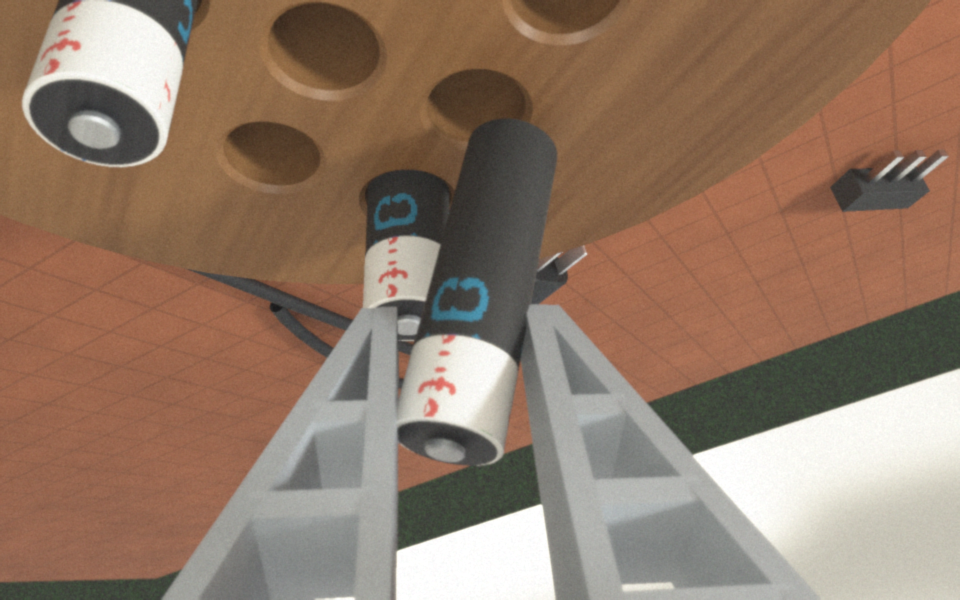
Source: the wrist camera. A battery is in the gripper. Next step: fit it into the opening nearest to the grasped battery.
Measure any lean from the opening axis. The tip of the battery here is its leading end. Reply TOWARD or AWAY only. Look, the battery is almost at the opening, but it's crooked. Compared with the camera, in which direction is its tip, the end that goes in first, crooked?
AWAY
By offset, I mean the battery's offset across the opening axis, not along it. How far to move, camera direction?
6.2 mm toward the camera.
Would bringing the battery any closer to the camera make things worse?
No
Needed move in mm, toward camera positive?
6.2 mm
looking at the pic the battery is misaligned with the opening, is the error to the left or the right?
to the right
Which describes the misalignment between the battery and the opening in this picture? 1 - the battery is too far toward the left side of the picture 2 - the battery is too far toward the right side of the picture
2
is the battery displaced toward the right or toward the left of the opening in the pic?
toward the right
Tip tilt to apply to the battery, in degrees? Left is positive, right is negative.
+13°
